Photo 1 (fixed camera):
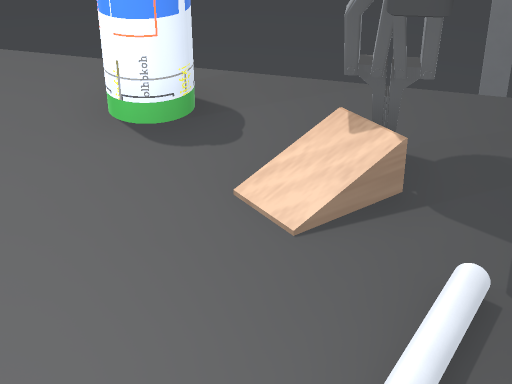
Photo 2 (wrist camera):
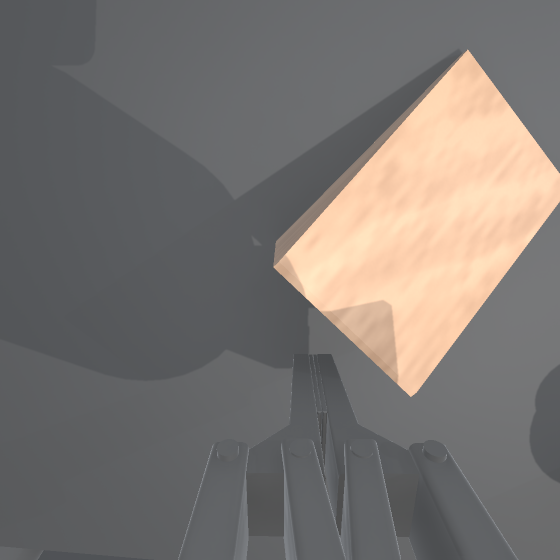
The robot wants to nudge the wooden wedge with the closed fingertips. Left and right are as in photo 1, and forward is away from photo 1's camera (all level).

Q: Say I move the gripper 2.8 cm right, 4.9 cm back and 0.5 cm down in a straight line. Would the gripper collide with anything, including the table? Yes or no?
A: No
